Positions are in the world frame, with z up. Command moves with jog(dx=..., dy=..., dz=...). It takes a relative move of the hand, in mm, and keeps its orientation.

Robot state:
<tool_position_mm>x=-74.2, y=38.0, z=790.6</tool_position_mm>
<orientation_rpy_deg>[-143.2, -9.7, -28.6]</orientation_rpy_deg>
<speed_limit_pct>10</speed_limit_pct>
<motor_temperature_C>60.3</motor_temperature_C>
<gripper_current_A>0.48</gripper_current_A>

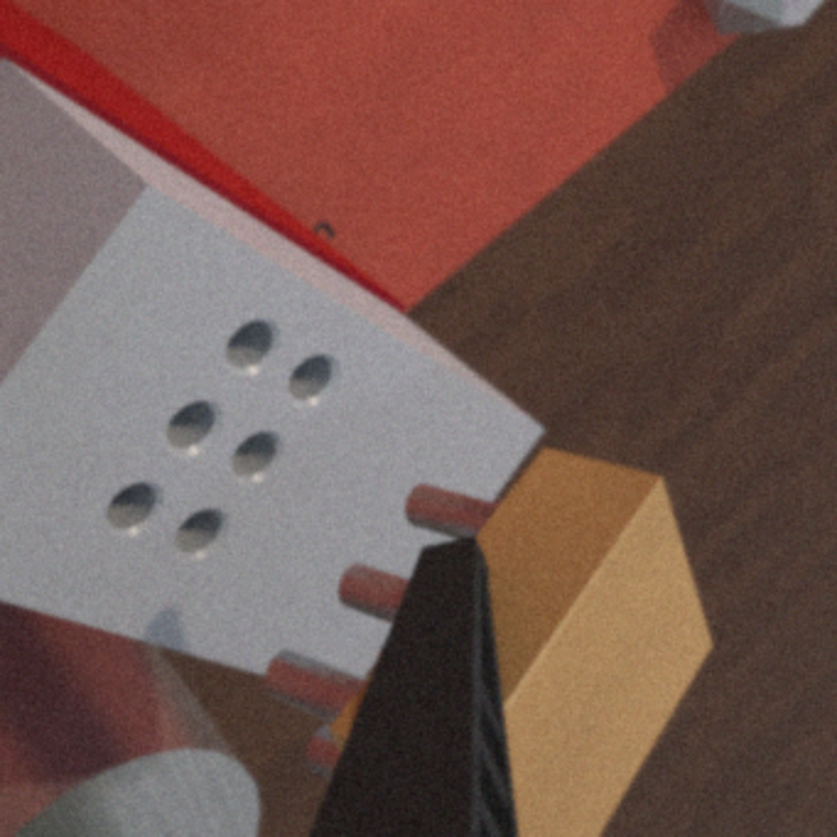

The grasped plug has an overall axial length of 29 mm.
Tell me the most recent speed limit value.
10%
